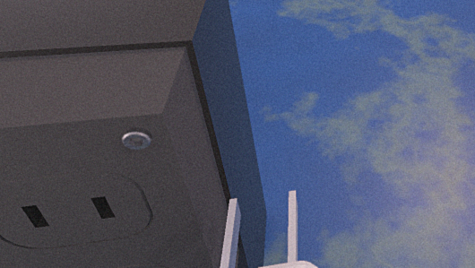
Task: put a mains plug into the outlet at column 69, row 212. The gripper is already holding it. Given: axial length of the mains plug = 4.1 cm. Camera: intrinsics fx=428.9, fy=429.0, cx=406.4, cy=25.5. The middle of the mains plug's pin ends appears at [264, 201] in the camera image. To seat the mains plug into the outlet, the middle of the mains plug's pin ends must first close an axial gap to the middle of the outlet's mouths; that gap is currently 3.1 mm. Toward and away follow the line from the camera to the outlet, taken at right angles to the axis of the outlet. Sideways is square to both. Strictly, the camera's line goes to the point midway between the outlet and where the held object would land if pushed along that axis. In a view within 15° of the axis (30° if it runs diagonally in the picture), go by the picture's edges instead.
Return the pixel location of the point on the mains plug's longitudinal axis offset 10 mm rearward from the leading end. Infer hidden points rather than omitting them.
[262, 243]

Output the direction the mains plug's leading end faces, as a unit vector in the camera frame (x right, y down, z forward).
[-0.21, -0.55, 0.81]

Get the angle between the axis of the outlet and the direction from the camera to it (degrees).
56.8

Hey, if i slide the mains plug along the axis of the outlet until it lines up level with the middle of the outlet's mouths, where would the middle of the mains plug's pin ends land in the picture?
[265, 190]

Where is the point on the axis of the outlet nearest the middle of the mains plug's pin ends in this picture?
[63, 225]

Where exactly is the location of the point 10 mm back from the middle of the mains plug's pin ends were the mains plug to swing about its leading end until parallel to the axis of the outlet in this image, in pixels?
[262, 243]

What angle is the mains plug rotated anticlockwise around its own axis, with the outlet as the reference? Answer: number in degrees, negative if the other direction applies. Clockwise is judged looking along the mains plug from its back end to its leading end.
0.0

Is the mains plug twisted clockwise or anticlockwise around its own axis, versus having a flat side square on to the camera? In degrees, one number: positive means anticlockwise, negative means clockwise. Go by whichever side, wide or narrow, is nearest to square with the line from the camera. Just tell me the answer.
8.3

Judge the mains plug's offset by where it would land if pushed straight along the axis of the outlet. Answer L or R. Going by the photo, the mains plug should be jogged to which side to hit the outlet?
L

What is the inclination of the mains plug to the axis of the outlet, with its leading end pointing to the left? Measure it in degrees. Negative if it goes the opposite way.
0.0
